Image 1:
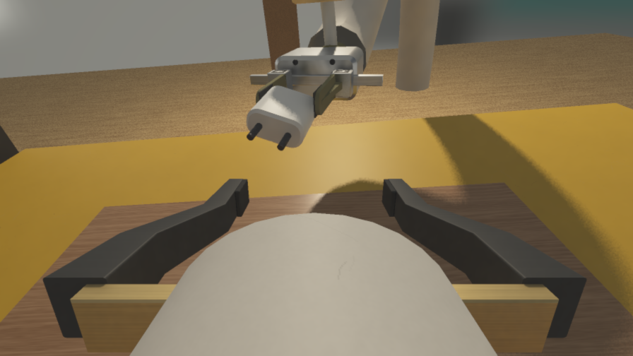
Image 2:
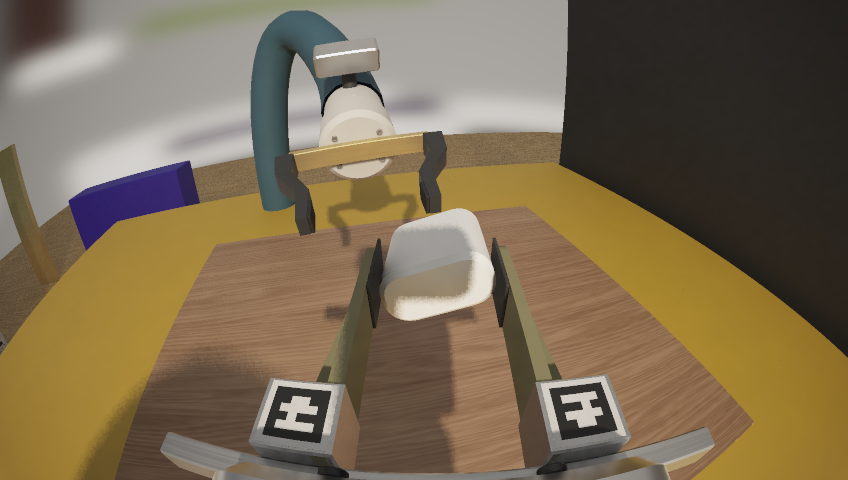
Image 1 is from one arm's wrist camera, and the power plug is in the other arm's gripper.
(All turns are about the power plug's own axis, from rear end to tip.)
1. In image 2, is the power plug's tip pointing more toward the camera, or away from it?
away

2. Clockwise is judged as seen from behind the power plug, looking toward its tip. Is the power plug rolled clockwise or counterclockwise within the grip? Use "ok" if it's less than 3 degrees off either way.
counterclockwise

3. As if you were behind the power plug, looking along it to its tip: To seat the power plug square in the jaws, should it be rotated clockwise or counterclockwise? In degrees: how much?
18 degrees clockwise
